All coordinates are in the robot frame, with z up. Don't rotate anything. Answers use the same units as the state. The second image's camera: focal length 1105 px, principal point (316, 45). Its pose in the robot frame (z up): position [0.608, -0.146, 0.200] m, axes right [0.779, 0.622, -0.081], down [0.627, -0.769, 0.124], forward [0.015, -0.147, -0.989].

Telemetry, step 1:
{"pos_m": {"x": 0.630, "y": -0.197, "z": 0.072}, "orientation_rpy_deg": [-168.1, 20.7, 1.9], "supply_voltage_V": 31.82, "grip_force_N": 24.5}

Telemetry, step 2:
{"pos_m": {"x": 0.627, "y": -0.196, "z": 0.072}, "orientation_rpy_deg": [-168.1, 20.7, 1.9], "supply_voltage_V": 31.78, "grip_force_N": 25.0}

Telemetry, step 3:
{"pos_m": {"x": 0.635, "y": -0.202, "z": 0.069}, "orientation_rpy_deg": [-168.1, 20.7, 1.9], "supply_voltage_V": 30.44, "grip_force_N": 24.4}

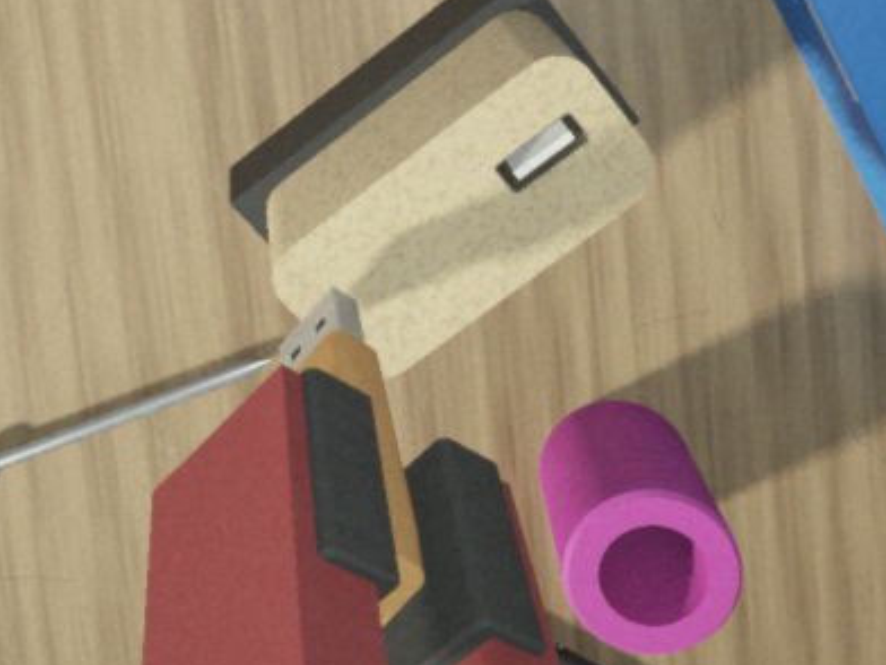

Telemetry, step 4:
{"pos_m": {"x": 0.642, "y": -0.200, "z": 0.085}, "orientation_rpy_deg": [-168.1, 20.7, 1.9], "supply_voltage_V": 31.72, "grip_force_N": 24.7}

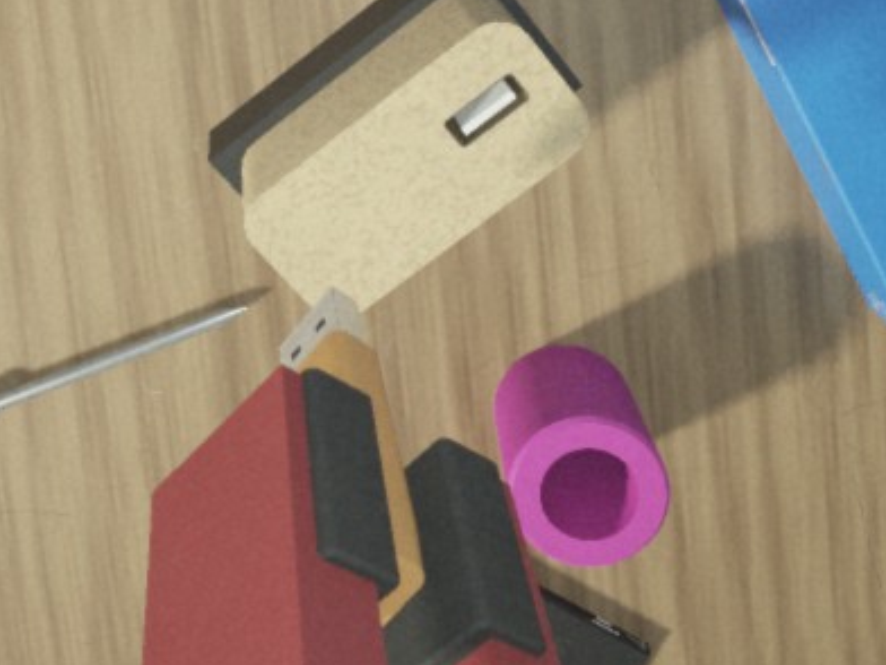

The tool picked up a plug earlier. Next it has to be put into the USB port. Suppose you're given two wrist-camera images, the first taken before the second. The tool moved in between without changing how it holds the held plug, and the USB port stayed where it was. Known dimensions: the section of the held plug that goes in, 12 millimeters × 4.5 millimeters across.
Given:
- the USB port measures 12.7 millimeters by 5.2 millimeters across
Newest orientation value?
[-168.1, 20.7, 1.9]
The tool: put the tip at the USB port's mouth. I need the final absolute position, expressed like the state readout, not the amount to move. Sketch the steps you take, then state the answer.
Now at {"x": 0.642, "y": -0.200, "z": 0.085}
Move by {"x": 0.003, "y": 0.035, "z": -0.023}
x: 0.642 + 0.003 = 0.645
y: -0.200 + 0.035 = -0.165
z: 0.085 - 0.023 = 0.062
Answer: {"x": 0.645, "y": -0.165, "z": 0.062}
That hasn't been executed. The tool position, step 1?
{"x": 0.630, "y": -0.197, "z": 0.072}
